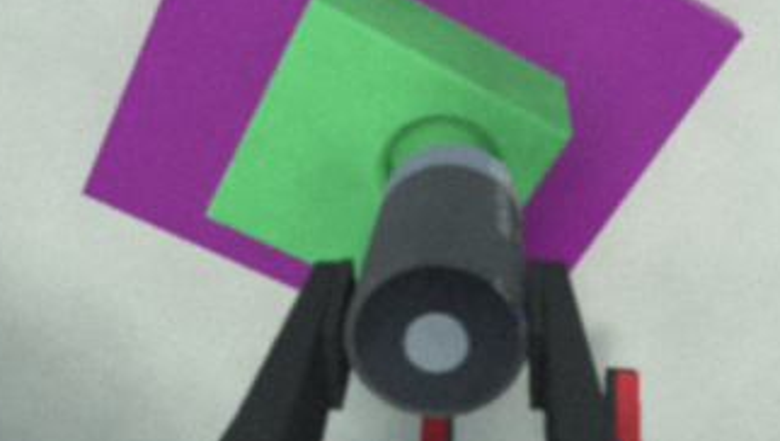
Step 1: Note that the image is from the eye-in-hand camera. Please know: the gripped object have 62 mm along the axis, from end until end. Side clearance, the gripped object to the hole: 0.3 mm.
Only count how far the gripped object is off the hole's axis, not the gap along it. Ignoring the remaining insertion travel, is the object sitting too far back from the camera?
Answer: No.
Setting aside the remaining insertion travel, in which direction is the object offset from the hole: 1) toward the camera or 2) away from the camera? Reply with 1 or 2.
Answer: 1
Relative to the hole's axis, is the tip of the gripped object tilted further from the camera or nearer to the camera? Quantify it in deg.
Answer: Further, 7 deg
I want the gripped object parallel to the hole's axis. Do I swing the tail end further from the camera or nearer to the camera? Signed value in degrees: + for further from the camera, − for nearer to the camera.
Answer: 7
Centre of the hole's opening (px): (443,175)
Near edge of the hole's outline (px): (448,121)
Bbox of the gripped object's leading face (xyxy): [383, 143, 520, 269]
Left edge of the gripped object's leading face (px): (383,200)
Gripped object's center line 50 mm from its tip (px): (440,310)
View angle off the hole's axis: 28 deg
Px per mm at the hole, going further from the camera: 3.1
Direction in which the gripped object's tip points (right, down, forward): [-0.01, -0.36, 0.93]
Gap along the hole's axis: 37.5 mm
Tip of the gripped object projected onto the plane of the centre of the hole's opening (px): (458,139)
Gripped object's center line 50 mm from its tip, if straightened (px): (439,338)
